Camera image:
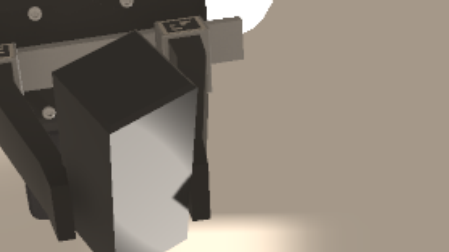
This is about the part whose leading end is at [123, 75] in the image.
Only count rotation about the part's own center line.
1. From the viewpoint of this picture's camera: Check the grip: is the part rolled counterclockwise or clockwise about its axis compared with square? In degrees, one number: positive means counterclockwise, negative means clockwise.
25.4

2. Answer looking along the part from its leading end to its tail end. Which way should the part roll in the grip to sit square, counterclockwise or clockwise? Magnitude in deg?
Clockwise, 25.4°

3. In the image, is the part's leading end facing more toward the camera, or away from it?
Toward

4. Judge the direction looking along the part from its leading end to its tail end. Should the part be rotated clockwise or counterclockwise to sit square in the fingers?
Clockwise
